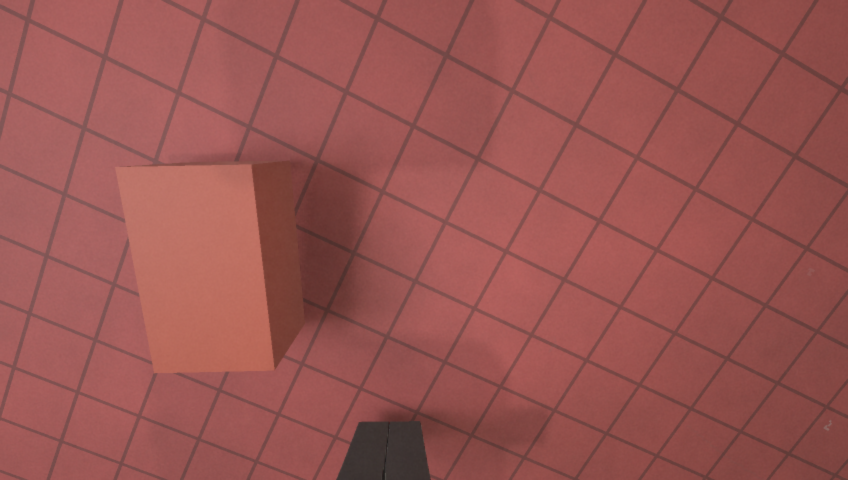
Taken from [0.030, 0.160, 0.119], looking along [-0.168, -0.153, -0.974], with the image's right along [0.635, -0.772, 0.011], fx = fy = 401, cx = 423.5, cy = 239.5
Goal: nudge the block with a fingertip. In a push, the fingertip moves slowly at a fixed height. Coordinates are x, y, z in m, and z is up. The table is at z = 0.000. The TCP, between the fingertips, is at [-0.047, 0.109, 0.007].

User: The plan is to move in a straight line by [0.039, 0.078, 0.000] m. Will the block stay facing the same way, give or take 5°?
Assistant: No.
